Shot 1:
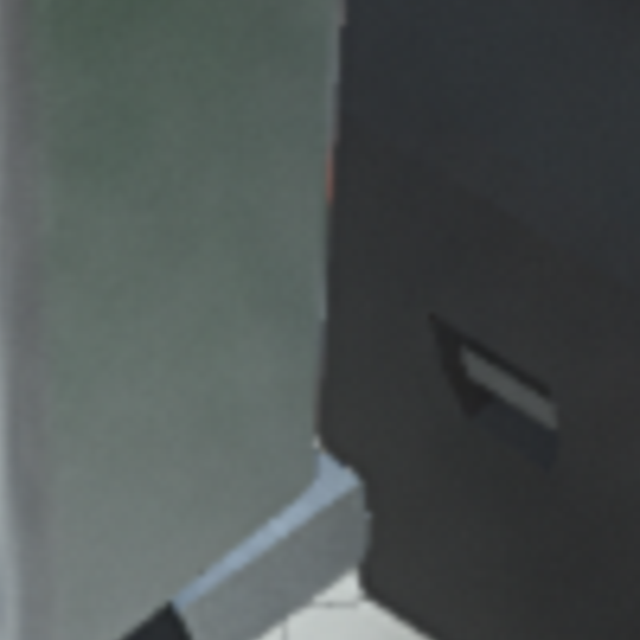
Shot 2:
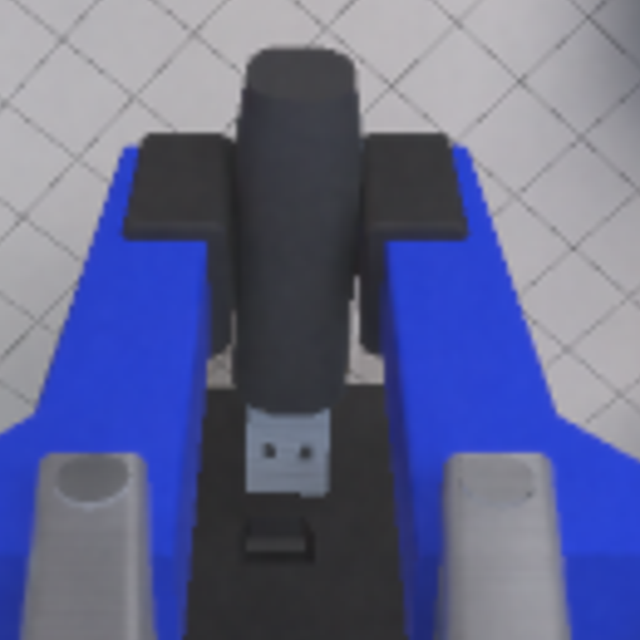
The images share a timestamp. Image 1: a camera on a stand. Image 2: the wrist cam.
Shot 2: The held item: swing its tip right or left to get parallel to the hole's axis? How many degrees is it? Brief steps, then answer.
Tip at [286, 470]
30 mm back along its center line: [295, 221]
If it were straight, that would be at [285, 209]
The difference has a component of 10.5 px right
At about 10.94 px/mm, that's 10.5 / 10.94 = 1.0 mm
Its rear end leans asin(1.0 / 30) = 2° that way, so its tip points left
So: 2 deg right
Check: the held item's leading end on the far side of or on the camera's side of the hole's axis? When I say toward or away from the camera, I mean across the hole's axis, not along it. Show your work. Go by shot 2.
Shot 2: tip at [286, 470], hole at [276, 539]
Shot 1: tip at [315, 487], hole at [498, 398]
Let g be the gap along the axis, d the offset away from shot 2's camera, and s the offset to the right in shot 2
s ≈ 1.1 mm
In shot 2 it looks 6.9 mm out along the axis: 0.76 g + 0.65 d = 6.9
In shot 1 it looks -2.4 mm across the axis (down is positive): 0.58 d - 0.81 s = -2.4
Solving: g = 11.3 mm, d = -2.6 mm
So: camera's side
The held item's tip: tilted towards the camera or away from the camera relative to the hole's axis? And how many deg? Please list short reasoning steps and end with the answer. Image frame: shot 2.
If it were straight, the held item would be seen about 52° from end-on
It's seen about 48° from end-on
Its rear end leans 52 - 48 = 4° towards the camera, so its tip points away from the camera
So: 4 deg away
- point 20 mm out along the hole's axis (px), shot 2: [274, 385]
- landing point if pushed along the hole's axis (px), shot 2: [286, 555]
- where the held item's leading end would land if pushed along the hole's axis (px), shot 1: [475, 354]
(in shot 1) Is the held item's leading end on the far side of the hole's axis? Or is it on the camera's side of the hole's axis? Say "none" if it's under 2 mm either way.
none
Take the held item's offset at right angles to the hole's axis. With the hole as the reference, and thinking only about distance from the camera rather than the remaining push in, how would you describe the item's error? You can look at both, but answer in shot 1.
Closer to the camera than the target
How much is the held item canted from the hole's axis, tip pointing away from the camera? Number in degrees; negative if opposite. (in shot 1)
2
